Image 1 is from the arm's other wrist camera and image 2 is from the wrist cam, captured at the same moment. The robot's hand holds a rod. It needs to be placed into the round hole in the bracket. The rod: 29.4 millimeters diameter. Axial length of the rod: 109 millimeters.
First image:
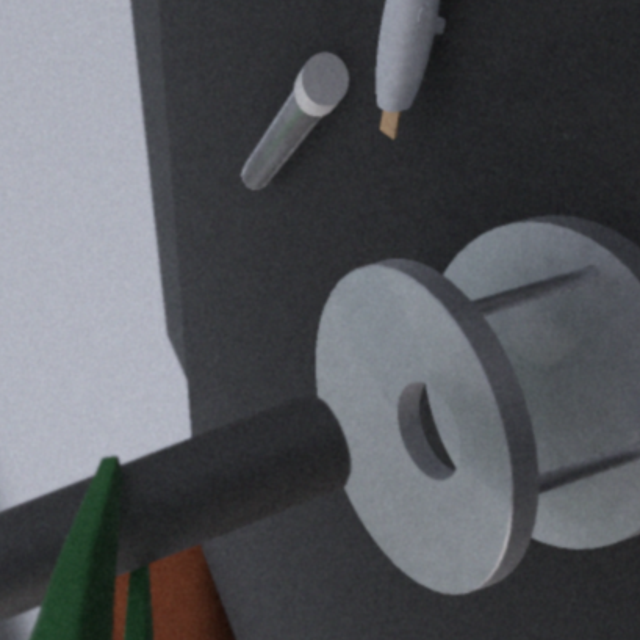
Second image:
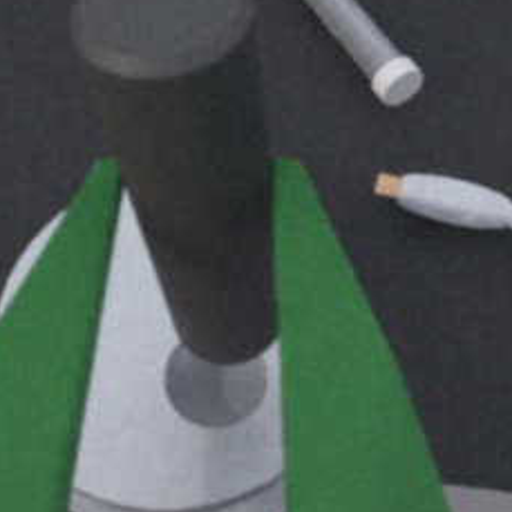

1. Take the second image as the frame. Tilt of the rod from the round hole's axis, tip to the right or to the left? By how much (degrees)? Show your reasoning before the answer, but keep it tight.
Tip at (229,314)
50 mm back along its center line: (206,208)
If it were straight, that would be at (226,207)
The difference has a component of 19.8 px to the left
At about 4.71 px/mm, that's 19.8 / 4.71 = 4.2 mm
Its rear end leans asin(4.2 / 50) = 5° that way, so its tip points to the right
So: 5 degrees right

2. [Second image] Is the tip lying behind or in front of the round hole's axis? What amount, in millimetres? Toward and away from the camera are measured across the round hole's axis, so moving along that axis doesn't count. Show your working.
The second image: tip at (229,314), round hole at (216,375)
The first image: tip at (329,438), round hole at (426,431)
Let g be the gap along the axis, d the offset away from the second image's camera, and s the offset to the right in the second image
s ≈ 4.6 mm
In the second image it looks 14.9 mm out along the axis: 0.38 g + 0.93 d - 0.02 s = 14.9
In the first image it looks 24.6 mm out along the axis: 0.87 g + 0.4 d - 0.29 s = 24.6
Solving: g = 27.6 mm, d = 4.9 mm
So: 4.9 mm behind

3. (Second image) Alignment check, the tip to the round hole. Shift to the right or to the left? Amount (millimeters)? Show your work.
Tip at (229,314), round hole at (216,375)
Gap along the axis ≈ 27.4 mm
Pushed straight in, it lands at (231,357)
Its miss has a component of 16.1 px to the right
Scale that way ≈ 3.52 px/mm
Offset = 16.1 / 3.52 = 4.6 mm
So: 4.6 mm left

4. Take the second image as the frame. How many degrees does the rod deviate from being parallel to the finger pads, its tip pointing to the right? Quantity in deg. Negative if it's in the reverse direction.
5
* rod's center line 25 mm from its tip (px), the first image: (248,469)
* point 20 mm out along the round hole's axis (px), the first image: (362,451)
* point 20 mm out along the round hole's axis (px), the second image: (214,345)
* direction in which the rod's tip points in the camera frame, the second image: [0.08, 0.62, 0.78]
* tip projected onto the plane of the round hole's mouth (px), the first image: (416,410)
